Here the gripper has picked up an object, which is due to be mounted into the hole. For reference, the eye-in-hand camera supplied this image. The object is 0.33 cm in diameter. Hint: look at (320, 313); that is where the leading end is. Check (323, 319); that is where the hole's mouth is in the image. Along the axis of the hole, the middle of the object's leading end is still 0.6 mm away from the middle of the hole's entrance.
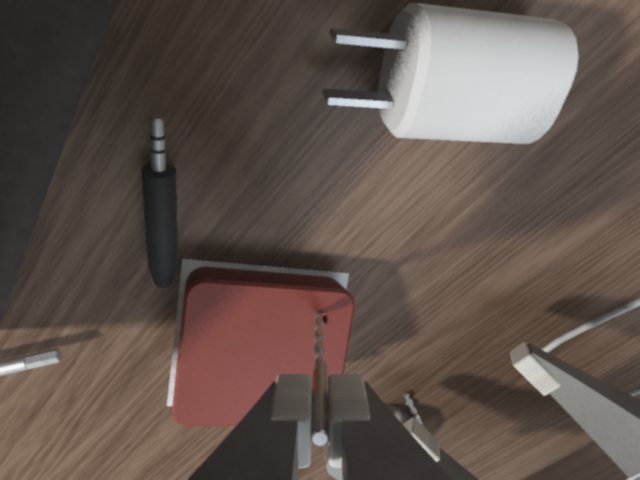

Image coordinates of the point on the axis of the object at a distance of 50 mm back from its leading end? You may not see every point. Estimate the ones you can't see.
(320, 415)
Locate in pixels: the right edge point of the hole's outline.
(328, 319)
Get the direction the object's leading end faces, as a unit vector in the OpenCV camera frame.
[0.00, -0.22, 0.97]
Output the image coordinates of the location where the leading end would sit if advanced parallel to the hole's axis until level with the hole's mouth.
(319, 312)
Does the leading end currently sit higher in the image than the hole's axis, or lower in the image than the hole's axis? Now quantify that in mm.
higher, 2.3 mm
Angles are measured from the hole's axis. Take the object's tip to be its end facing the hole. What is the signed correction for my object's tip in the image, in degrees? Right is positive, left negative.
-15°
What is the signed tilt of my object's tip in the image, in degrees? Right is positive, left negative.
15°
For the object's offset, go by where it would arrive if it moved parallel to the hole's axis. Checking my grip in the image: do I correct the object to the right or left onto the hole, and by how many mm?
Right, 1.1 mm
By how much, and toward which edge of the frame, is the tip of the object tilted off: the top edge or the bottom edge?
2° toward the top edge
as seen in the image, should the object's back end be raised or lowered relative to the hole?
it should be raised.
